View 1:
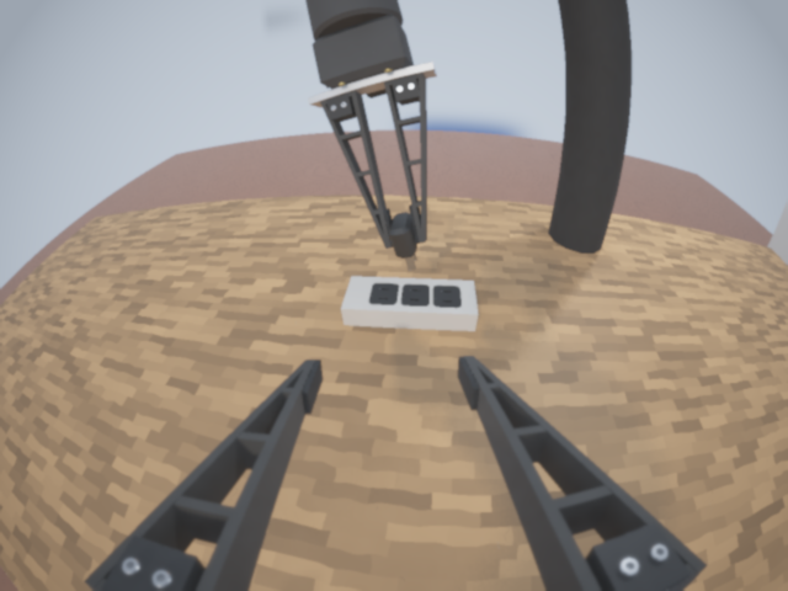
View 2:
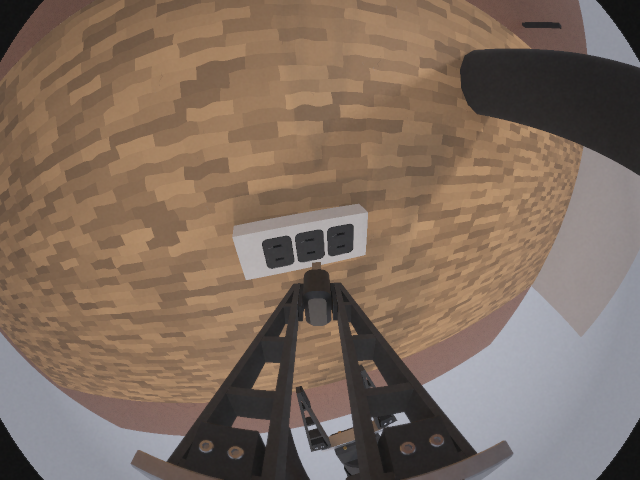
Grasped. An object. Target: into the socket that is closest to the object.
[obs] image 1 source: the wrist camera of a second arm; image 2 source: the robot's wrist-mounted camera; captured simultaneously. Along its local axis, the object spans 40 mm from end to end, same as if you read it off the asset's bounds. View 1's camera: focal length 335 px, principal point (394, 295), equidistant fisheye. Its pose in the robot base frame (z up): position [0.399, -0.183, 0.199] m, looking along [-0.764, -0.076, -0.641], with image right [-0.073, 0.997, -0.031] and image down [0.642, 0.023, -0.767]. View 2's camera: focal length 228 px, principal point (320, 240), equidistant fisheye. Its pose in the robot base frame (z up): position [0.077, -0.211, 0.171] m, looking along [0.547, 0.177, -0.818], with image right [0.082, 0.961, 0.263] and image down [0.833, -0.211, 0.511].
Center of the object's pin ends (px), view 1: (413, 265)
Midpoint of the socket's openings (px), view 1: (415, 294)
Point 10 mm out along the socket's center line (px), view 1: (415, 285)
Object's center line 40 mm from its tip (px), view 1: (399, 220)
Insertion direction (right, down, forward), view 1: [0.03, 0.77, 0.64]
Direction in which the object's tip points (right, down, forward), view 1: [0.27, 0.76, 0.60]
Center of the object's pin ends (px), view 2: (316, 269)
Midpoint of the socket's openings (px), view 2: (310, 246)
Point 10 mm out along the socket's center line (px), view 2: (313, 253)
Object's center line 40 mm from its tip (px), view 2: (318, 313)
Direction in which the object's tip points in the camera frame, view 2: [-0.03, -0.54, 0.84]
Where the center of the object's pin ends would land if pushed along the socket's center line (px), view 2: (307, 247)
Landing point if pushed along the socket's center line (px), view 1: (412, 294)
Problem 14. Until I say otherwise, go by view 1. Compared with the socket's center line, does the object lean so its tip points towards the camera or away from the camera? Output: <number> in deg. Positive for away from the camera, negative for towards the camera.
-1
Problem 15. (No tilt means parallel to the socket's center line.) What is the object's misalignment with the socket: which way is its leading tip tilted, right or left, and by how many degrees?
Right, 14 degrees
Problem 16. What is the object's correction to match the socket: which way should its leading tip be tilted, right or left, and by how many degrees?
Left, 14 degrees
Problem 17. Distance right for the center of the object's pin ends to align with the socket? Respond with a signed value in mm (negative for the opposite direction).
2.3
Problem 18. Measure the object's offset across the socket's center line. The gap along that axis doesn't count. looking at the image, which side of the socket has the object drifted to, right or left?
left
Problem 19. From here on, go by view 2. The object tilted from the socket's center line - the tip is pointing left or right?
Right
